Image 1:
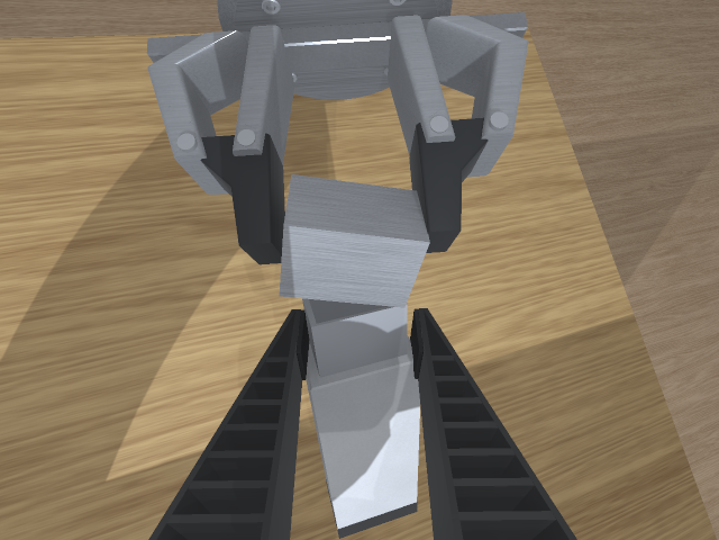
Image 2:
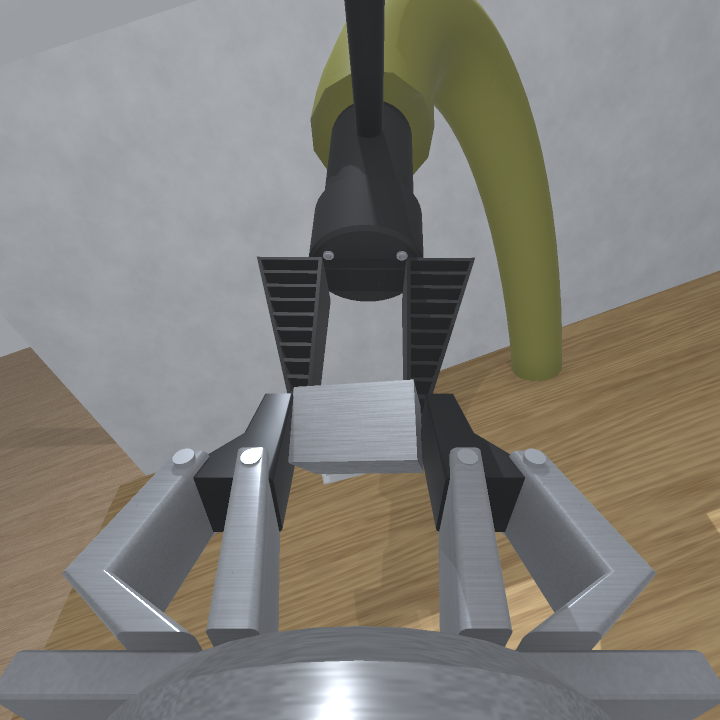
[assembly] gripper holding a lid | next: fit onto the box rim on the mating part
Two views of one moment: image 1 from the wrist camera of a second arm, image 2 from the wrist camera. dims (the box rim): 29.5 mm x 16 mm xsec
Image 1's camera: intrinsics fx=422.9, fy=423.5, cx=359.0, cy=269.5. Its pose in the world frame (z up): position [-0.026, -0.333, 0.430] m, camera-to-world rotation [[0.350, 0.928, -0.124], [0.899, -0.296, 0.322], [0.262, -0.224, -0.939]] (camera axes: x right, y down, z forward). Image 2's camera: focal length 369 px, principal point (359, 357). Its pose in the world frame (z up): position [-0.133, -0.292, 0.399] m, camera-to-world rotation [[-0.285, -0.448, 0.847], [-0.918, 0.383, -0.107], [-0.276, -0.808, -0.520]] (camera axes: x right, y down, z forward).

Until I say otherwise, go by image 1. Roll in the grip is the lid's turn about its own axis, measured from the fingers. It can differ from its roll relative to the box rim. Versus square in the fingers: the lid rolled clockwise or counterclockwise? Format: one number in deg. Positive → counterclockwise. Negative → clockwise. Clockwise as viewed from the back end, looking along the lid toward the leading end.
-1

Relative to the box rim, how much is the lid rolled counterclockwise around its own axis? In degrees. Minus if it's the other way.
-14

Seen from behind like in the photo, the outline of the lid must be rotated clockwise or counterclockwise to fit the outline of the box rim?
counterclockwise

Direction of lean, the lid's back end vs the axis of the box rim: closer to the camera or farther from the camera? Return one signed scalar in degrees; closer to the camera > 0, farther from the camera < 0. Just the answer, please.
10

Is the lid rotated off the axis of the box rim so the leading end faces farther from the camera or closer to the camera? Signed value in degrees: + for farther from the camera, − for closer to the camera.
10

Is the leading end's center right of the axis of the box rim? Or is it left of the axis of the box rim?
Left

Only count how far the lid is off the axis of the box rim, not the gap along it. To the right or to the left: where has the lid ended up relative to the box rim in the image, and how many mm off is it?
To the left, 2.3 mm

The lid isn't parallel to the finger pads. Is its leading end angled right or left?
Left
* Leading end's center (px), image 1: (343, 275)
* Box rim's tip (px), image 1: (352, 299)
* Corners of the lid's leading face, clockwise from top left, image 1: (286, 244), (397, 256), (404, 308), (279, 297)
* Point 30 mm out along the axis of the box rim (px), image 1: (345, 212)
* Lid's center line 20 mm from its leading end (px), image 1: (354, 221)
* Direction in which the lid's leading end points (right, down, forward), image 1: [-0.17, 0.70, 0.69]
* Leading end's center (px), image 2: (368, 439)
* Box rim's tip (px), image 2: (361, 442)
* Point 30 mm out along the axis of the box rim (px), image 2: (362, 438)
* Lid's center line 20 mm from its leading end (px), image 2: (354, 425)
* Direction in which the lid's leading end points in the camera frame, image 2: [0.22, 0.41, 0.89]
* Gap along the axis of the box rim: 9.7 mm
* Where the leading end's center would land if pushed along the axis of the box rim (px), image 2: (367, 441)
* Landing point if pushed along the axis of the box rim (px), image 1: (345, 300)
